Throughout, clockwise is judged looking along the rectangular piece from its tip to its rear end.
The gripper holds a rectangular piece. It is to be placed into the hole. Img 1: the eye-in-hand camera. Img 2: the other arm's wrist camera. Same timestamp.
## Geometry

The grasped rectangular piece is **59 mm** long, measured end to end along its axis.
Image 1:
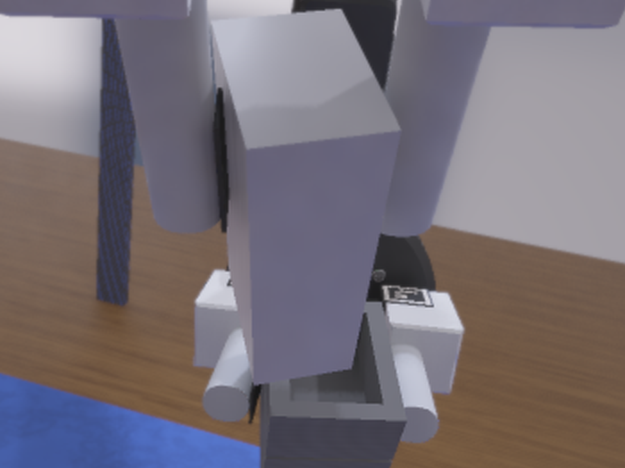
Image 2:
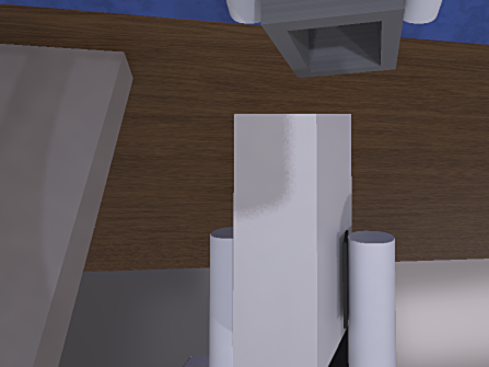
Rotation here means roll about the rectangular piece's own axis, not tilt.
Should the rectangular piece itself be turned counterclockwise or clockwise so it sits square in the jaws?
counterclockwise
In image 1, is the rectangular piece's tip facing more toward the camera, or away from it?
away
